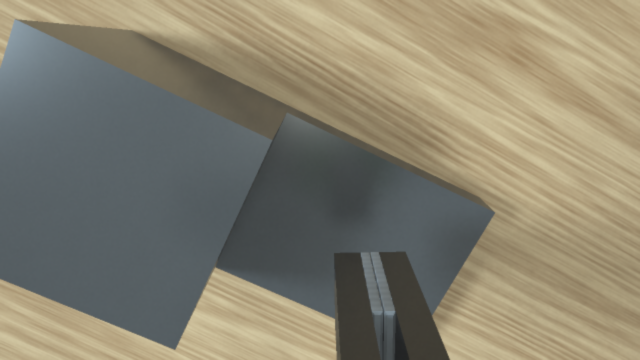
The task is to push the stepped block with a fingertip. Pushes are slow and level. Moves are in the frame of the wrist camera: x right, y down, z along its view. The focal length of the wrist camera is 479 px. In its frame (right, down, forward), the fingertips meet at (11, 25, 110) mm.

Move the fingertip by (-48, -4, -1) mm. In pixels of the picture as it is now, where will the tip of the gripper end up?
(161, 272)

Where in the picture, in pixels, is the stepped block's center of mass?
(210, 186)

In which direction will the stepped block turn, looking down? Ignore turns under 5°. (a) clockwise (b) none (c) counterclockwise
a
